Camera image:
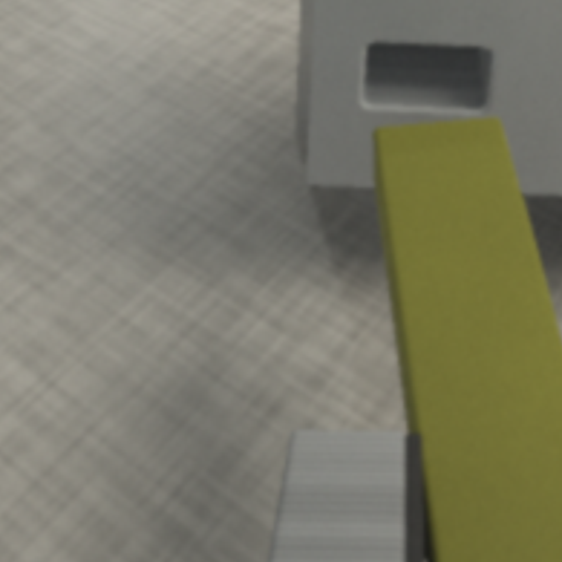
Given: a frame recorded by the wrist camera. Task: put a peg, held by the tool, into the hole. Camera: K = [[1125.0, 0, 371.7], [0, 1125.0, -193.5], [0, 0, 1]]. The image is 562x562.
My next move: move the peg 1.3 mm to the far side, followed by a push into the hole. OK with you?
Not yet. That move goes the wrong way. Swing the peg's tail end 5° left and 4° to the near side, pivoting on its tip. Turn it 5° clockwise, as seen from its tail end. Move the peg 1.3 mm to the near side. Then push it straight in.
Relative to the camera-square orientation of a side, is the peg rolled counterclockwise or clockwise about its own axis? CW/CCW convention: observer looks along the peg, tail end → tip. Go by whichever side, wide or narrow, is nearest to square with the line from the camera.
clockwise
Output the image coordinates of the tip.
[436, 149]
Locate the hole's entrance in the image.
[427, 78]
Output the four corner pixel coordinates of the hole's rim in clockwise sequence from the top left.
[366, 43], [494, 49], [486, 112], [361, 106]
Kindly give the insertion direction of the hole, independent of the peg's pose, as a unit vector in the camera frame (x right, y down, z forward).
[-0.01, -0.42, 0.91]
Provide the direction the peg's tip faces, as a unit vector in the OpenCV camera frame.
[-0.10, -0.48, 0.87]
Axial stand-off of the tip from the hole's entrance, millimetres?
11.1 mm
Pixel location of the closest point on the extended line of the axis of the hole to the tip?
[432, 140]
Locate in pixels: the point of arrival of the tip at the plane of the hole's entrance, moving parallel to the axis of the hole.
[431, 87]
